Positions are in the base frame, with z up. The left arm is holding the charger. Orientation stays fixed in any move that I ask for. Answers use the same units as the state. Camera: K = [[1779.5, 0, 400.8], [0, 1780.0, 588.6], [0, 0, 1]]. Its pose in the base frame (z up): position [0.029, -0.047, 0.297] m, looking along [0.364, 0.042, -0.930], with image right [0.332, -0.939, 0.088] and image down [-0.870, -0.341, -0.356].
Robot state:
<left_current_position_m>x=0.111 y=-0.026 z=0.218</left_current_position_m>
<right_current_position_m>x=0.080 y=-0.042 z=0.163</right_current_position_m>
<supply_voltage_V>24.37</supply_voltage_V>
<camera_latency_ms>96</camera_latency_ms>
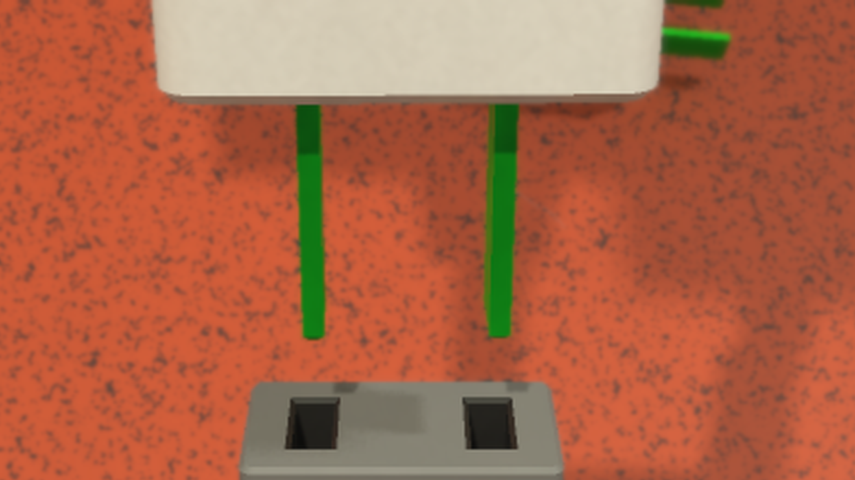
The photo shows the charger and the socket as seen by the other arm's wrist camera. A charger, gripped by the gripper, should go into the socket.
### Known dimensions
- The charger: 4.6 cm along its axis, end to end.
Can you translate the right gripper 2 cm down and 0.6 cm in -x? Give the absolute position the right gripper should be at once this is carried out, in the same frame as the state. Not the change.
x=0.074 y=-0.042 z=0.143

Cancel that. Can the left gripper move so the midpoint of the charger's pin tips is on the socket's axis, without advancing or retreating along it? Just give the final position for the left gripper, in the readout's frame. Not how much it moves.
x=0.111 y=-0.026 z=0.218
